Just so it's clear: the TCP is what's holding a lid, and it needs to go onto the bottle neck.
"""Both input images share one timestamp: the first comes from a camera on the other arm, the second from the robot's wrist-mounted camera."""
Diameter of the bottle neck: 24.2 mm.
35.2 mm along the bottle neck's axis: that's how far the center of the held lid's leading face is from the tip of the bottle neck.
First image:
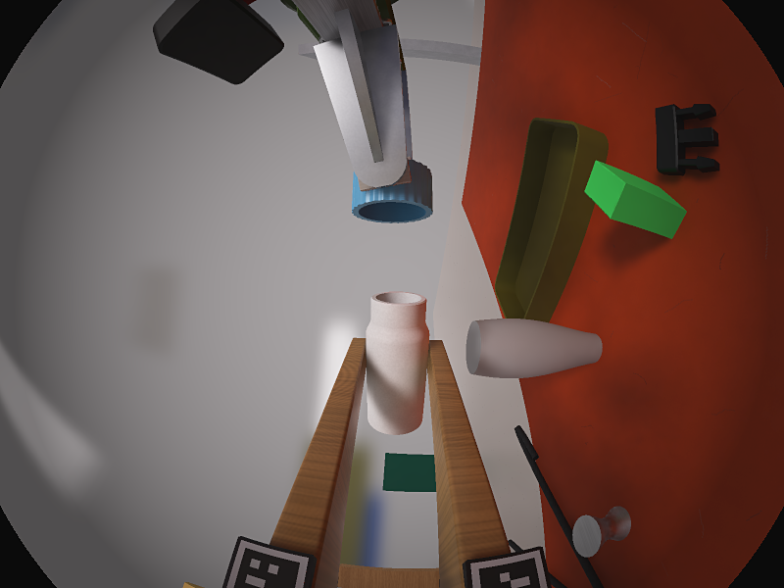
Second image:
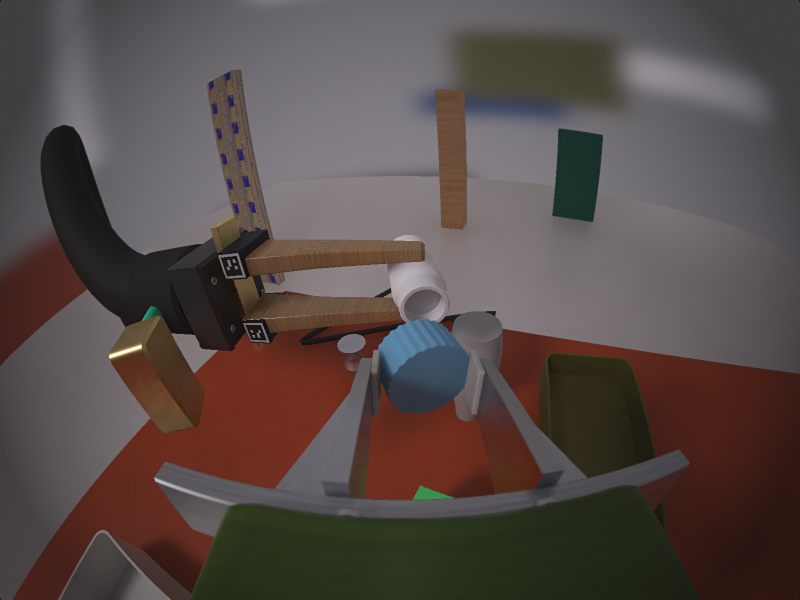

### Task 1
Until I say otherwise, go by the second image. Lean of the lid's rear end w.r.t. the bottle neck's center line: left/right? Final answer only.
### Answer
right

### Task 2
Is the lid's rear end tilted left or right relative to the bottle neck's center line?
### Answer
right

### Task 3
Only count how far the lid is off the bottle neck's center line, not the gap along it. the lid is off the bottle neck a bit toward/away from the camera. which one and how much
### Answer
toward, 4.8 mm

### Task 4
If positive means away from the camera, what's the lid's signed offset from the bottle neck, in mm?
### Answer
-4.8 mm
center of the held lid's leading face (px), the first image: [392, 213]
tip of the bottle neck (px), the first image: [398, 297]
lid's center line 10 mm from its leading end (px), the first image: [392, 188]
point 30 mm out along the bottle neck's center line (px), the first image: [400, 227]
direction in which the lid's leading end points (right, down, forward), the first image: [-0.01, 1.00, 0.01]
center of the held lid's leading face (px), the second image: [414, 354]
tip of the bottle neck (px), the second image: [424, 307]
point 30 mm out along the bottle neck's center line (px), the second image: [437, 348]
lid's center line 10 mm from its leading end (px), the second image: [424, 371]
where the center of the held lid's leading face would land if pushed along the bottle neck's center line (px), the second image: [403, 304]
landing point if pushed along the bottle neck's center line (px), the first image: [390, 303]

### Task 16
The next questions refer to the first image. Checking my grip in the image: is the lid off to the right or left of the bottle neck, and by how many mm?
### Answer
Left, 3.4 mm

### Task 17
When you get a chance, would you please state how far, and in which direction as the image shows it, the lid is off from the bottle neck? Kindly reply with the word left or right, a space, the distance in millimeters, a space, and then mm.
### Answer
left 3.4 mm
